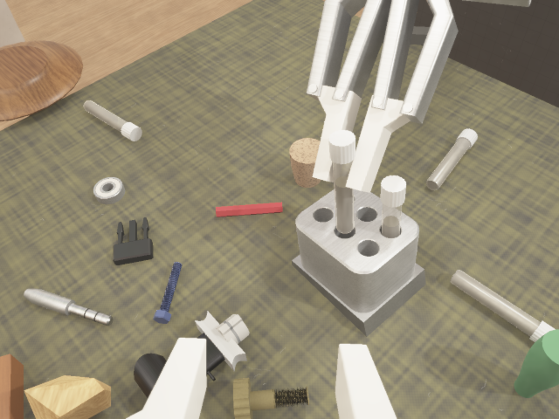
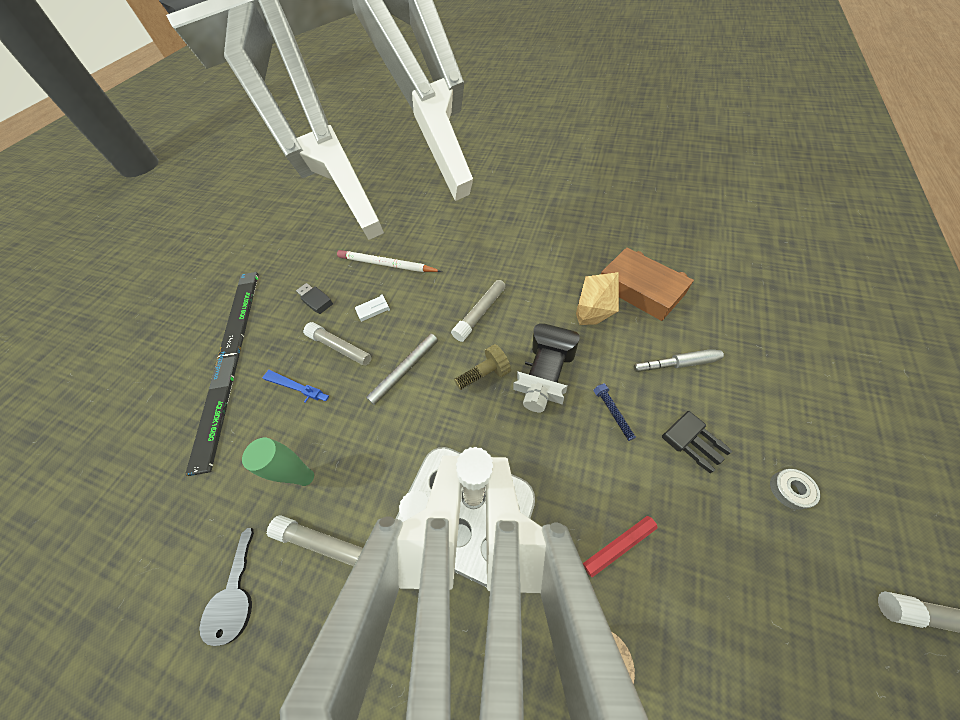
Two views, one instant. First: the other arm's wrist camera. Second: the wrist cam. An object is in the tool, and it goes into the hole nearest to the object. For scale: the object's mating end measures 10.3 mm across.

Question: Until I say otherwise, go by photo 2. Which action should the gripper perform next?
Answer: It's lined up and straight, so push it straight in.
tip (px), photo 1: (345, 227)
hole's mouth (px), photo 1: (344, 230)
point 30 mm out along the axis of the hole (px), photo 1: (343, 193)
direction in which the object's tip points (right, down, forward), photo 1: [0.12, 0.69, 0.71]
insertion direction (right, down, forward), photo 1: [0.12, 0.69, 0.71]
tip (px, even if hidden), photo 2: (473, 495)
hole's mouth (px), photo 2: (473, 495)
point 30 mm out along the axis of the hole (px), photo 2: (473, 484)
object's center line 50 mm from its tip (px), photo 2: (474, 474)
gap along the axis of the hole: 2 mm
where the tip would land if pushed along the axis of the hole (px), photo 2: (473, 496)
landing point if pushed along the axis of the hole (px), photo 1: (345, 230)

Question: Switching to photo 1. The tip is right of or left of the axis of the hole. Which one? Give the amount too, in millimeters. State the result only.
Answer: 0 mm
